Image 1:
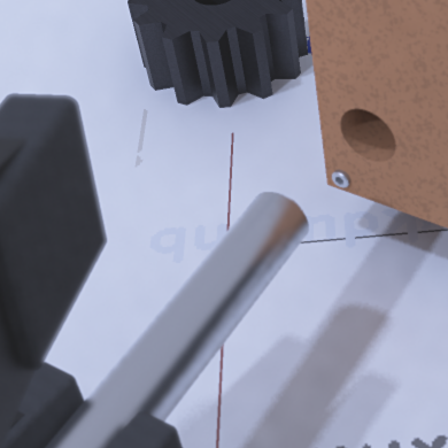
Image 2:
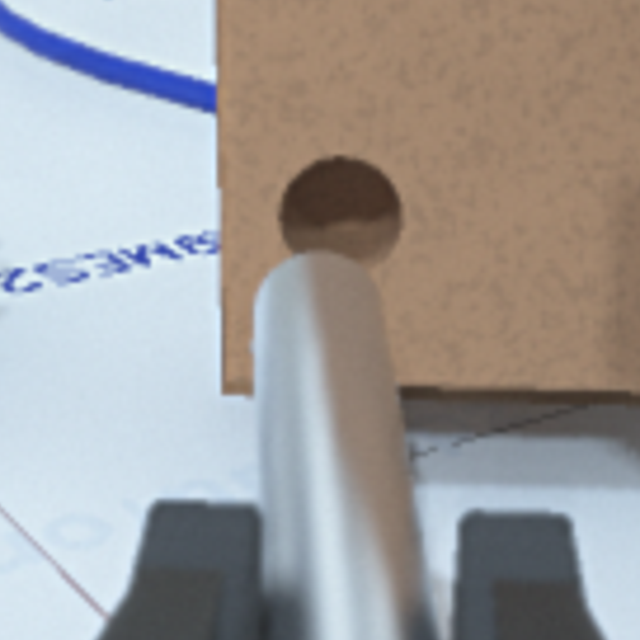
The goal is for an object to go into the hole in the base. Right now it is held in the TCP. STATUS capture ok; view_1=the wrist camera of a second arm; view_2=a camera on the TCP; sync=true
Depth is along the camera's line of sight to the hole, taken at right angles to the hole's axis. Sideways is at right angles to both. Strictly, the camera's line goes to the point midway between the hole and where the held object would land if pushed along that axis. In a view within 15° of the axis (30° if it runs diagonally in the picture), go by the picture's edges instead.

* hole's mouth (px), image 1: (367, 135)
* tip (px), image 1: (285, 211)
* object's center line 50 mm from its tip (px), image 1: (133, 401)
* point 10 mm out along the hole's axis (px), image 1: (343, 162)
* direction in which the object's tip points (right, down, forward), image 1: [0.40, -0.64, 0.66]
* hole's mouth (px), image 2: (340, 218)
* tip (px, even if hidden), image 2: (318, 308)
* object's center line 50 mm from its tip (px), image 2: (343, 579)
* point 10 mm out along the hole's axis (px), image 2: (340, 249)
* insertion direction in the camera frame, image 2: [0.01, -0.57, 0.82]
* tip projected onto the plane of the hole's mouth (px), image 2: (323, 209)
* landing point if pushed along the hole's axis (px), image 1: (359, 129)

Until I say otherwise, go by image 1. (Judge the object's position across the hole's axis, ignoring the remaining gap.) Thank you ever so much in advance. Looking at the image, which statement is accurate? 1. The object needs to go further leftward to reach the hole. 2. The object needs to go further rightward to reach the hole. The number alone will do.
2

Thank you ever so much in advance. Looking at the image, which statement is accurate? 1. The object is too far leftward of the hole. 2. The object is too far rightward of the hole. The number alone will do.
1

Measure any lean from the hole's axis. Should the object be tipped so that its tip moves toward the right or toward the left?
Its tip should move toward the right.
